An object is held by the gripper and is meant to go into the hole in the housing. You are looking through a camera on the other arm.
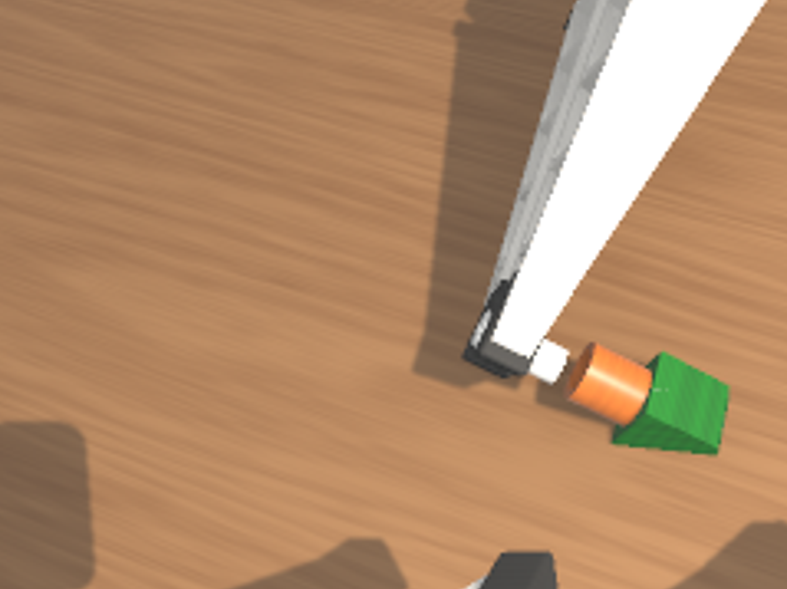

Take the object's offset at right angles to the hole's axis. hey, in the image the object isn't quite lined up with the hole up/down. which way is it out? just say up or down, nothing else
down

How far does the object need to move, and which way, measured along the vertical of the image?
1.4 mm toward the top

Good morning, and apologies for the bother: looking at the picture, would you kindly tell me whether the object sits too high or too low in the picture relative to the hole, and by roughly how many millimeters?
Too low, by 1.4 mm
